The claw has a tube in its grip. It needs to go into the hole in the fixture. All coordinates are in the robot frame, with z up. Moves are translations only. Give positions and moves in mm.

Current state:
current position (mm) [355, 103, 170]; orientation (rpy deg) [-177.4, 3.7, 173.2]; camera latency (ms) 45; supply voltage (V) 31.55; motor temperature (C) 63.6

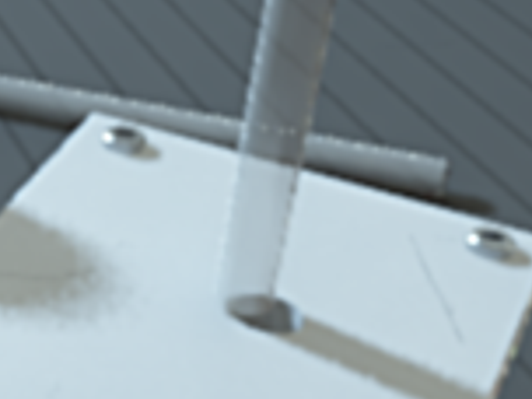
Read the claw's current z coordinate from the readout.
170 mm
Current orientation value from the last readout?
[-177.4, 3.7, 173.2]
